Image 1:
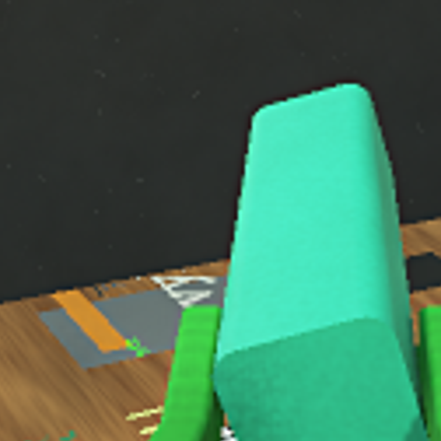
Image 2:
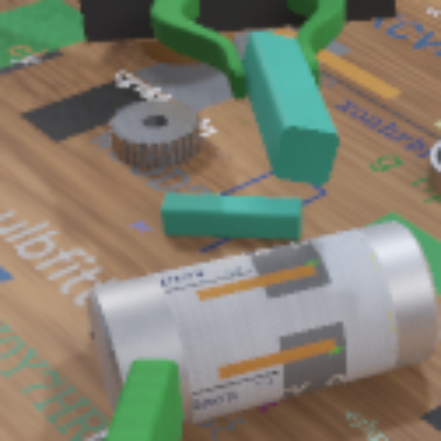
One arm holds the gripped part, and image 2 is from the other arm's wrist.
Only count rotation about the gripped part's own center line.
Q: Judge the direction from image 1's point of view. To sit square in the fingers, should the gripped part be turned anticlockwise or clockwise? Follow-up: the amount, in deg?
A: Clockwise, 17°
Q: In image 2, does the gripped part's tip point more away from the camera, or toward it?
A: Toward
